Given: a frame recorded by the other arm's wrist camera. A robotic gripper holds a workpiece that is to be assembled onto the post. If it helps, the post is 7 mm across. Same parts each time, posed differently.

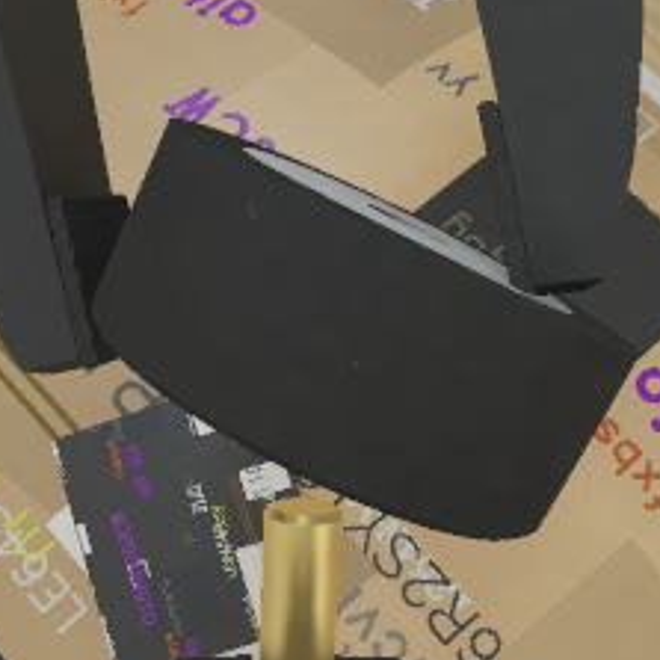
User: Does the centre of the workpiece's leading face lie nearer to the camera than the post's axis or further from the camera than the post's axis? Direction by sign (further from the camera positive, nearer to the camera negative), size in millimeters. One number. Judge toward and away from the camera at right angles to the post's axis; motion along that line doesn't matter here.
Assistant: +1.0

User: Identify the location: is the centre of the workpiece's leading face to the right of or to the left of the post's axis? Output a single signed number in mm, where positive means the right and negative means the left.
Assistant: +1.0

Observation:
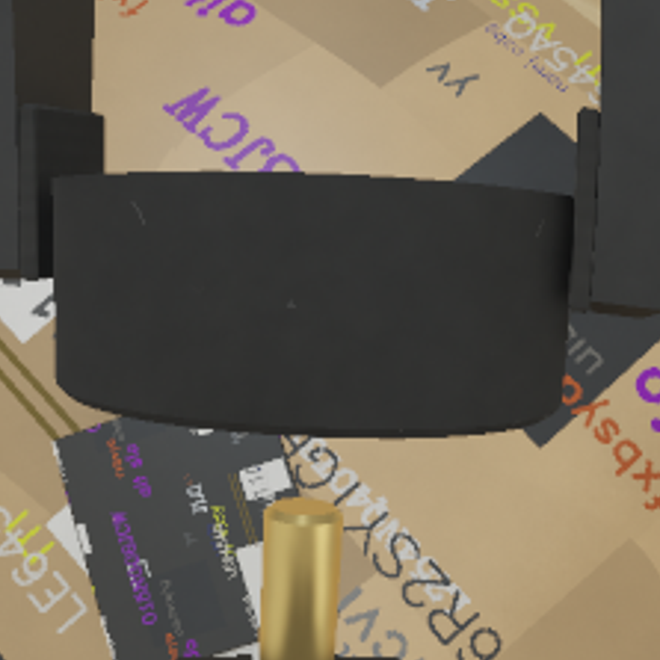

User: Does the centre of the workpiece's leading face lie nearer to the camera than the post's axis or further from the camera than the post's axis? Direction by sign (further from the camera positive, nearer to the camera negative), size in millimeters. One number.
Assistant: 0.0

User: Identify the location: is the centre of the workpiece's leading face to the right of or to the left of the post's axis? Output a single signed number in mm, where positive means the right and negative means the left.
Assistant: 0.0

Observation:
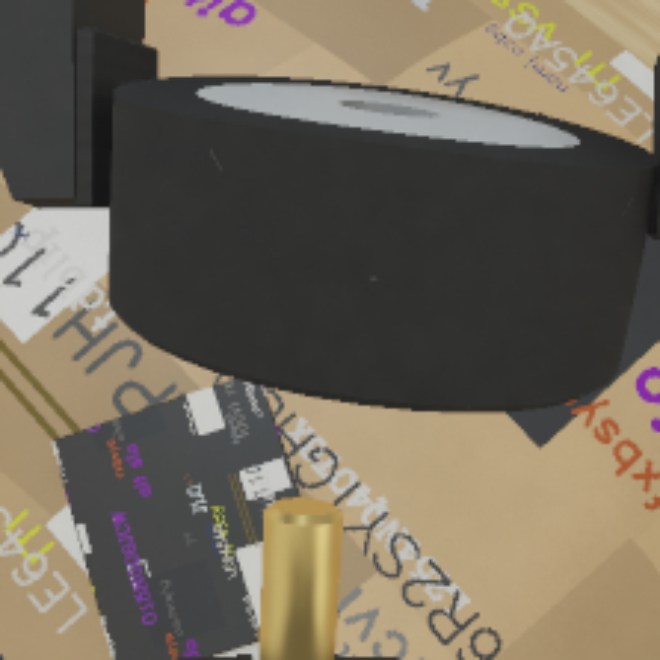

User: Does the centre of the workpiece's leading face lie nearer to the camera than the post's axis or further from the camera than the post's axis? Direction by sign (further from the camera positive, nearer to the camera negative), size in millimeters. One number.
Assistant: -0.4

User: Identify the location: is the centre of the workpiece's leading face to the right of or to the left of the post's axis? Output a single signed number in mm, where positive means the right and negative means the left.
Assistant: +4.6

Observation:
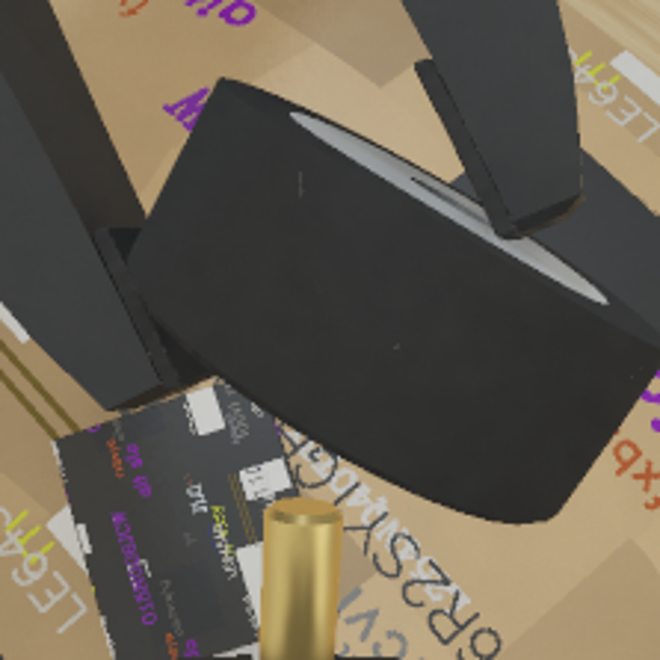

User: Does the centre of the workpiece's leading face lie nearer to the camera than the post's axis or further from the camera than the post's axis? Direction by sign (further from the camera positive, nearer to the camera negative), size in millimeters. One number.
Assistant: +1.7

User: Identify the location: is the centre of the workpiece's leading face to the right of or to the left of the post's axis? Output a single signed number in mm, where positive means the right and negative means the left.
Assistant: +3.4

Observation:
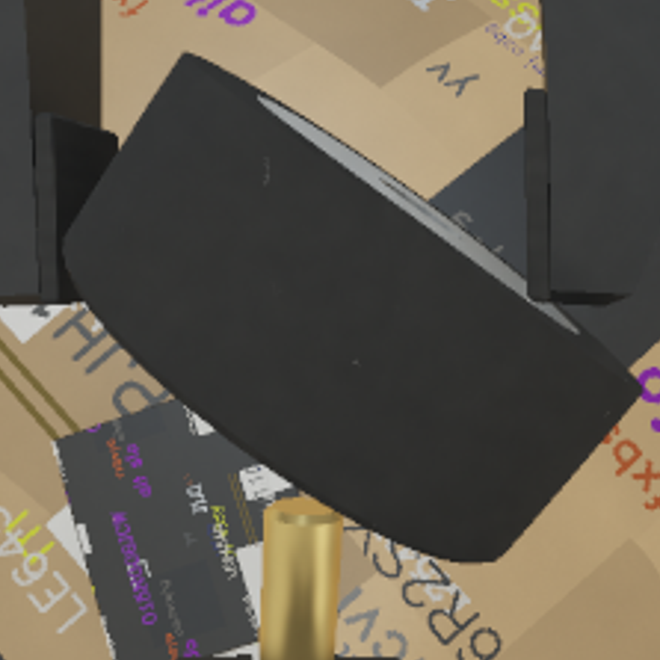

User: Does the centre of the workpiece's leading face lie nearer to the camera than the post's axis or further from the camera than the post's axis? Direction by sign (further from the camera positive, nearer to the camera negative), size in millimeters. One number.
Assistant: -5.8

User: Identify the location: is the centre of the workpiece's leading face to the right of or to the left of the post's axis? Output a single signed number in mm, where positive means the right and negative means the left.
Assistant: -1.4
